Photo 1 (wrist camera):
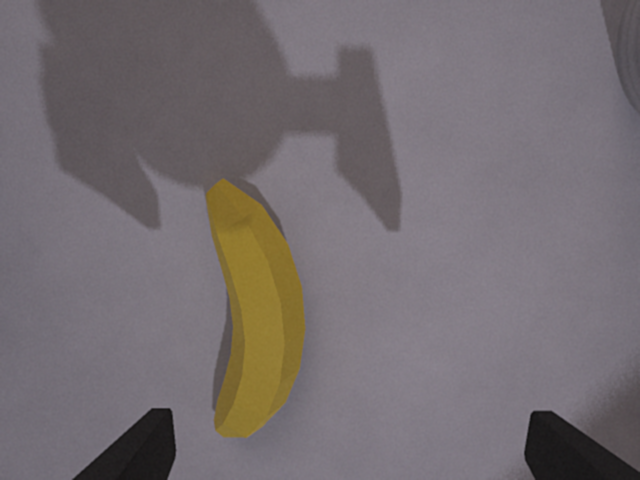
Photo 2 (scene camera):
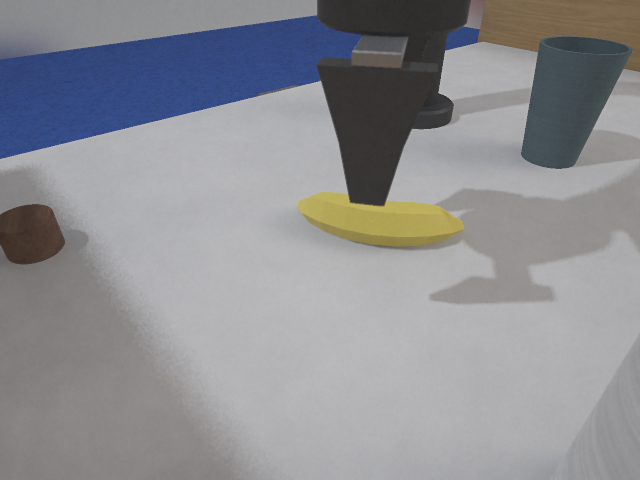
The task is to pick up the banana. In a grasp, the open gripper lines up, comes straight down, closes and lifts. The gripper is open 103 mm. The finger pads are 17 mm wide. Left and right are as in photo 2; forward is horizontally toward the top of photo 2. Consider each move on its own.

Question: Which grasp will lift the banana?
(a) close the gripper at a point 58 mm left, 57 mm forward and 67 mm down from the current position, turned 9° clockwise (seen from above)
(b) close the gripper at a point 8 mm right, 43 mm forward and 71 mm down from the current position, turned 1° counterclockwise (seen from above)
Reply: (b)

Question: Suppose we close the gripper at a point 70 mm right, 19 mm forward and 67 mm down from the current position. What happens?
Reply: It slips out as the fingers close.

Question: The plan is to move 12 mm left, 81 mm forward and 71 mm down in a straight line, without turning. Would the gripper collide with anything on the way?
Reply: Yes
